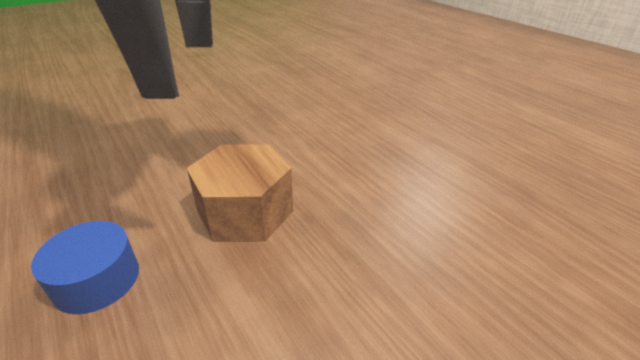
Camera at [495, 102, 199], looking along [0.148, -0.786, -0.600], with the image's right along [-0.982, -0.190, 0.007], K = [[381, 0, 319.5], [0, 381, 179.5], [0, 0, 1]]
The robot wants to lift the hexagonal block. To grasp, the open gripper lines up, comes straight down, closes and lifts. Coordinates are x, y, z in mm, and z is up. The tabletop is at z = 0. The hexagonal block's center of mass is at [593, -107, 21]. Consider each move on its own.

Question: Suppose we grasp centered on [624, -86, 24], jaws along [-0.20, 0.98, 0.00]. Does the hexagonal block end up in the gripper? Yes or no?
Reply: No

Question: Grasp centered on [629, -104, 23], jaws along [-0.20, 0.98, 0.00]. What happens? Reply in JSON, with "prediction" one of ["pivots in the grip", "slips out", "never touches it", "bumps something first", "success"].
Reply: {"prediction": "slips out"}

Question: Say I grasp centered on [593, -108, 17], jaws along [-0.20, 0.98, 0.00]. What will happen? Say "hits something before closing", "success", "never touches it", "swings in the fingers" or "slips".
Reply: success

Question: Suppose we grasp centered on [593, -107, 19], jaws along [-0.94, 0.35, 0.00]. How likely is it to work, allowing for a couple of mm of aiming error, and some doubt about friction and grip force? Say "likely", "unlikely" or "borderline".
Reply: likely
